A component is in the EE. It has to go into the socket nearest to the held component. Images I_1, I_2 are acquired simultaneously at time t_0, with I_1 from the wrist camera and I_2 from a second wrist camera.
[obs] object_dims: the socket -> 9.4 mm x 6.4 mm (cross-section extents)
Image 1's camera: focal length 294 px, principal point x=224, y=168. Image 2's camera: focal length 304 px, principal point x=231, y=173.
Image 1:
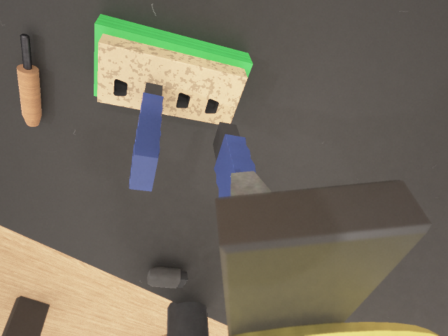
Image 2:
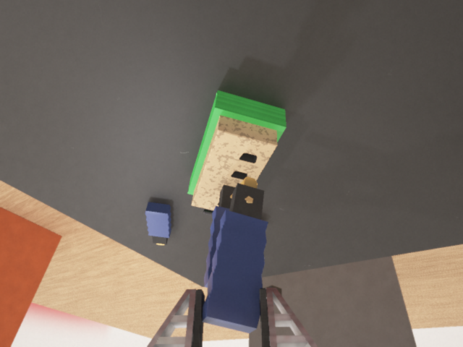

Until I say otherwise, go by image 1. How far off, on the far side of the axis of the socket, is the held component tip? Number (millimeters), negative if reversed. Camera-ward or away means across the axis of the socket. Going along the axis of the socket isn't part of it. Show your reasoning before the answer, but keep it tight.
Image 1: tip at x=222, y=126, socket at x=212, y=107
Image 2: tip at x=250, y=179, socket at x=248, y=157
Let g be the gap along the axis, d the offset away from image 1's camera, and s the offset to the right in image 1
s ≈ 3.6 mm
In image 1 it looks 10.5 mm out along the axis: 0.53 g + 0.85 d - 0.02 s = 10.5
In image 2 it looks 10.5 mm out along the axis: 0.74 g - 0.08 d - 0.67 s = 10.5
Solving: g = 17.6 mm, d = 1.5 mm
Answer: 1.5
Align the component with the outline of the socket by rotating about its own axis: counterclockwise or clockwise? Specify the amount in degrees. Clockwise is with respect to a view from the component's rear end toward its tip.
Clockwise, 1 degree
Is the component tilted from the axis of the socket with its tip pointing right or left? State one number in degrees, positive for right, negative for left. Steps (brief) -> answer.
Tip at x=222, y=126
30 mm back along its center line: x=231, y=162
If it were straight, that would be at x=229, y=167
The difference has a component of 2.2 px right
At about 2.33 px/mm, that's 2.2 / 2.33 = 0.9 mm
Its rear end leans asin(0.9 / 30) = 2° that way, so its tip points left
Answer: -2
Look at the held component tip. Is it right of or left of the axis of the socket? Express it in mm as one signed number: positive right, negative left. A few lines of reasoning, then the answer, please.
Tip at x=222, y=126, socket at x=212, y=107
Gap along the axis ≈ 17.5 mm
Pushed straight in, it lands at x=218, y=108
Its miss has a component of 6.5 px right
Scale that way ≈ 1.83 px/mm
Offset = 6.5 / 1.83 = 3.6 mm
Answer: 3.6
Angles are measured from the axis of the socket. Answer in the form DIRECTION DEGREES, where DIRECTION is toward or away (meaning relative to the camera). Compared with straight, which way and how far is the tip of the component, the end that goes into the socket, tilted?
away 4
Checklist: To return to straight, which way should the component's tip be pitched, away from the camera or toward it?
The tip should be pitched 4° toward the camera.
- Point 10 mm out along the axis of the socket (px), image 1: x=213, y=117
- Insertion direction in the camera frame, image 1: [-0.11, -0.68, 0.72]
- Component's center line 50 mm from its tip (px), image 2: x=235, y=280
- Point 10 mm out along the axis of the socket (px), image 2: x=248, y=172
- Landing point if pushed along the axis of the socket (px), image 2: x=251, y=153
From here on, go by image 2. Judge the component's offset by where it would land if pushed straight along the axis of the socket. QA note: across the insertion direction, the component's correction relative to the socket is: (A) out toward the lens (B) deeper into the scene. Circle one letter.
B
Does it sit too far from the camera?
No.
